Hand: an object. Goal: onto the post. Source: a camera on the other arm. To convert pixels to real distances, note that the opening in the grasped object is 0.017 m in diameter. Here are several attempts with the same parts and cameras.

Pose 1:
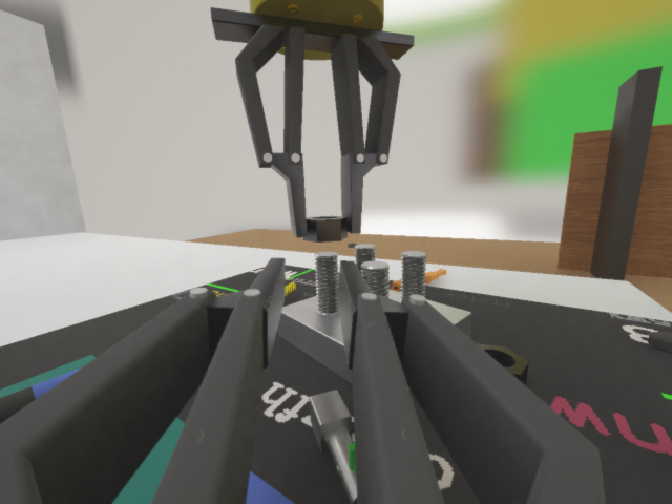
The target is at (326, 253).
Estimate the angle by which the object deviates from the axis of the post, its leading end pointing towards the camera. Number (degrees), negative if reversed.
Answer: 0.0

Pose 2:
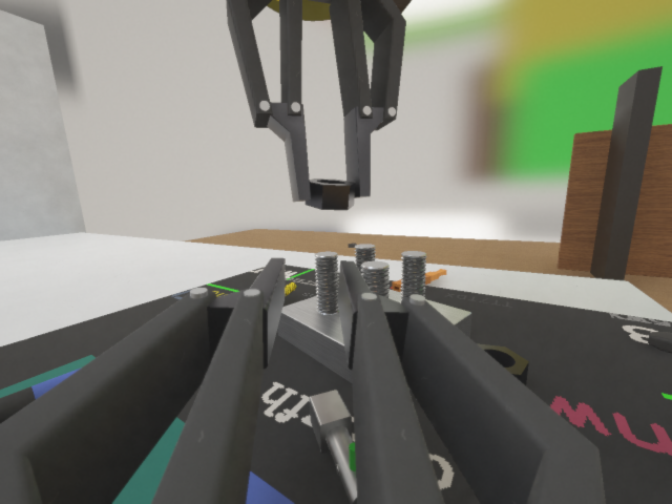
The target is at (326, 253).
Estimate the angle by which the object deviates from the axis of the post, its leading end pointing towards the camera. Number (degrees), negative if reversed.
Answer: -9.3

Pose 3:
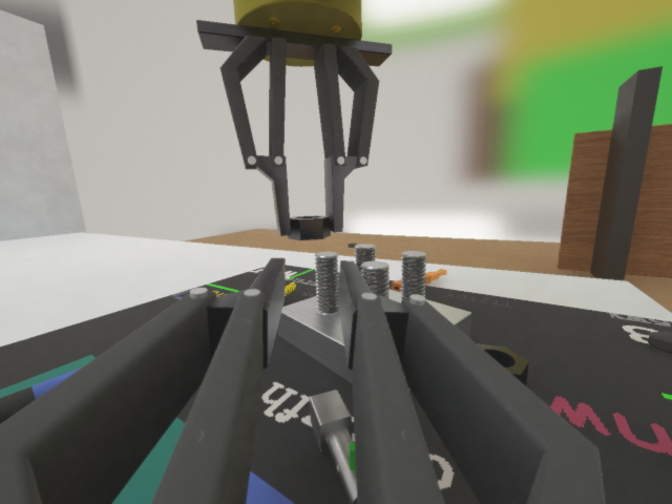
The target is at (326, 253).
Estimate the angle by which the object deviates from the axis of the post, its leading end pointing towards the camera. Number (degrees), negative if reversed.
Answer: 0.0

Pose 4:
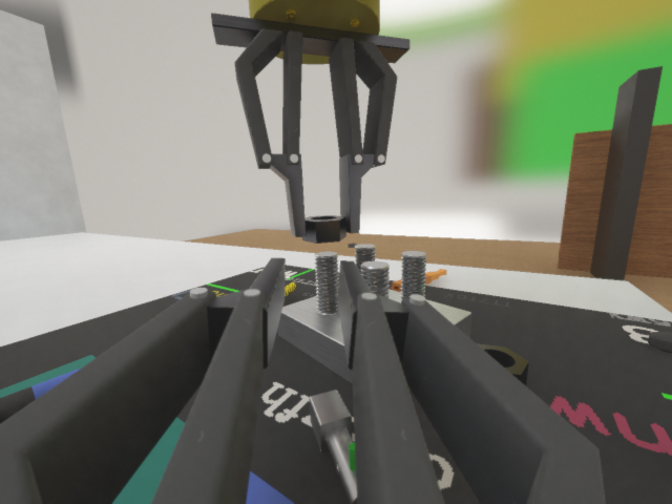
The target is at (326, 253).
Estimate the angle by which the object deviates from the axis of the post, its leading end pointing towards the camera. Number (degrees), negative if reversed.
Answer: -3.0

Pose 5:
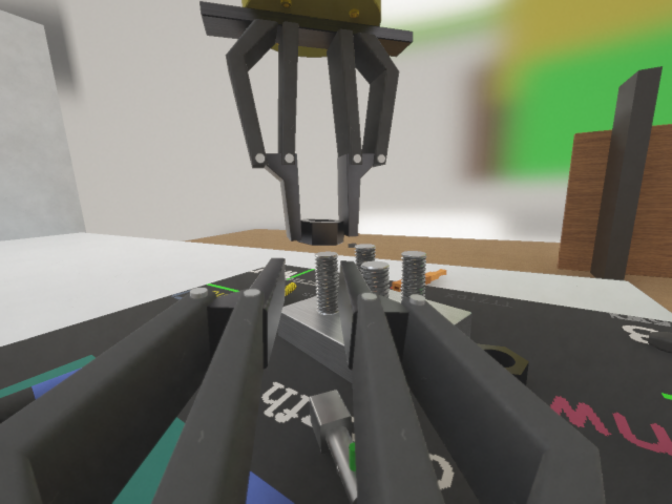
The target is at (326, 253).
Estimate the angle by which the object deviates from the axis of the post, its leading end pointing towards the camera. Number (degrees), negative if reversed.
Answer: 0.5

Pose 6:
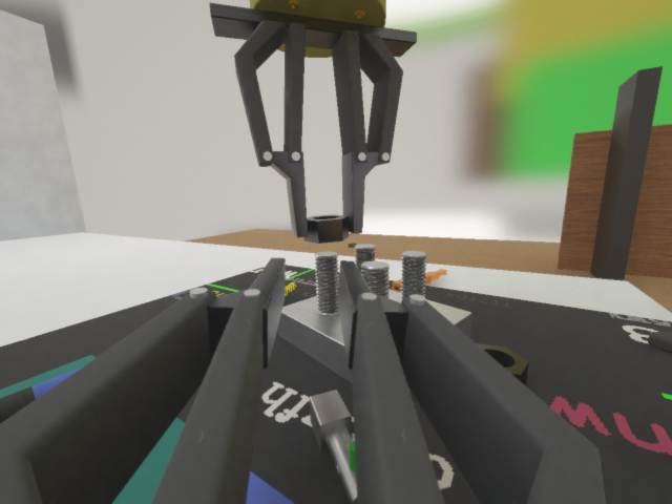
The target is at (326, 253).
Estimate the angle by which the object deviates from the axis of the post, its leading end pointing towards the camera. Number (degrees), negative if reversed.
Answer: -2.2

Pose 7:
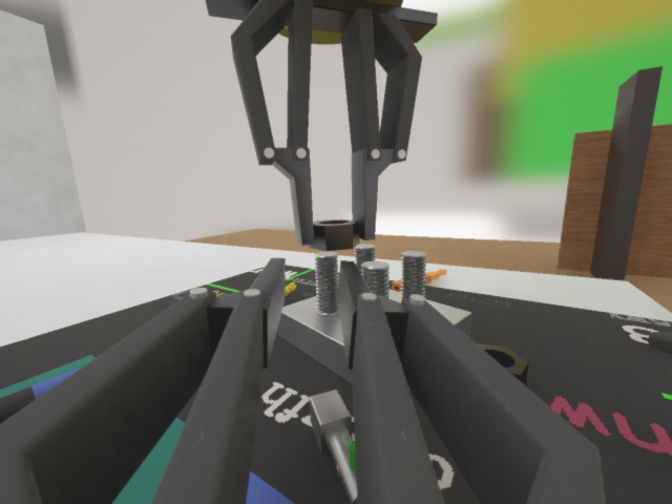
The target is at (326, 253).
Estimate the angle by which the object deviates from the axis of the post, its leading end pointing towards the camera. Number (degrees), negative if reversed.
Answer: -1.3

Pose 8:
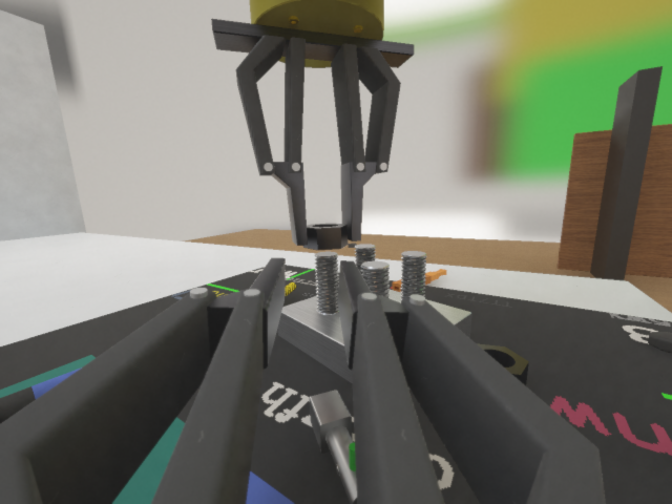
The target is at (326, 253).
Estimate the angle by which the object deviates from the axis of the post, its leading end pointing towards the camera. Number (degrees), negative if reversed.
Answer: 0.0
